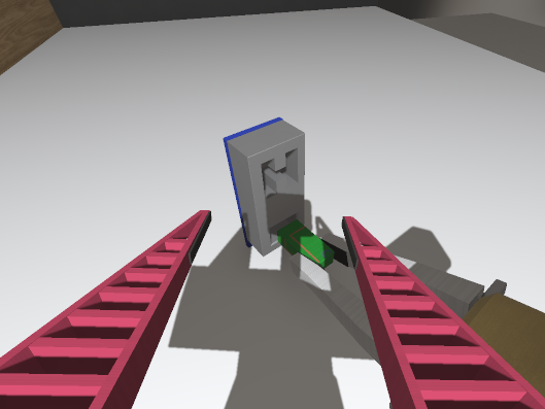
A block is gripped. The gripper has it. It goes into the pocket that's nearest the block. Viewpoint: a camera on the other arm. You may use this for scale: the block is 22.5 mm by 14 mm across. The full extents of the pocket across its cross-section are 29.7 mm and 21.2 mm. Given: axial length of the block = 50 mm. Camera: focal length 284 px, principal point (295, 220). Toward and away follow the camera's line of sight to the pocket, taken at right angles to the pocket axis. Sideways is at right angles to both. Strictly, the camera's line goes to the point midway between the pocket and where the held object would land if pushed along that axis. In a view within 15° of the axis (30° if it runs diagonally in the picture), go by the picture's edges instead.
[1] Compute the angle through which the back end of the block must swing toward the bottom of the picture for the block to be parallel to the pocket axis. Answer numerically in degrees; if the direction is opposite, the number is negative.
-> 0
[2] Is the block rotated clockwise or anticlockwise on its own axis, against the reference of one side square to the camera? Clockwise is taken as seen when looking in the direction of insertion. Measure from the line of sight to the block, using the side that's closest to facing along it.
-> Clockwise
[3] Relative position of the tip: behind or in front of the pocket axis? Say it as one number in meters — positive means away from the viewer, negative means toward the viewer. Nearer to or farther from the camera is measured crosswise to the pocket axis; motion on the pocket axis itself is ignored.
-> 0.000
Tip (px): (286, 229)
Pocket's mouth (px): (284, 229)
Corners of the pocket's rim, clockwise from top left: (270, 228), (297, 213), (297, 229), (272, 244)
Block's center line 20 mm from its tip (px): (301, 242)
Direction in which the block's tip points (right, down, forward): [-0.63, -0.55, 0.55]
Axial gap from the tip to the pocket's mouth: 0.002 m
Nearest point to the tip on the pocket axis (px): (285, 230)
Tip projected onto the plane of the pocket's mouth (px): (285, 228)
